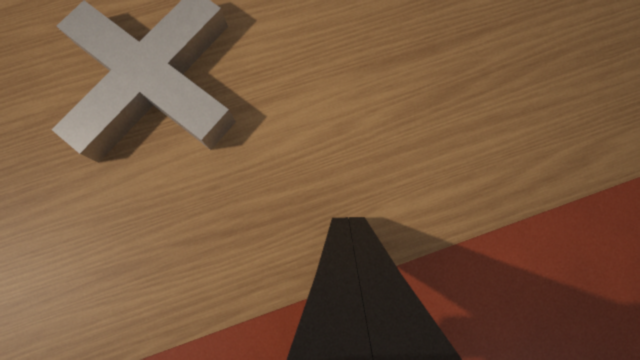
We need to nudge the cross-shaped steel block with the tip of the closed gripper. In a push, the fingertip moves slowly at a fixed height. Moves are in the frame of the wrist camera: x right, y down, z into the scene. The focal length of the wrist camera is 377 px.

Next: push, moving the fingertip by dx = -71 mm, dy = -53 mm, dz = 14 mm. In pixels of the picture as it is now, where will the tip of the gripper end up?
(190, 103)

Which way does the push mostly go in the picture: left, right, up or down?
left

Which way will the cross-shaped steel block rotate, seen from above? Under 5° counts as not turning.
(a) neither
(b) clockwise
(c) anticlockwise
a
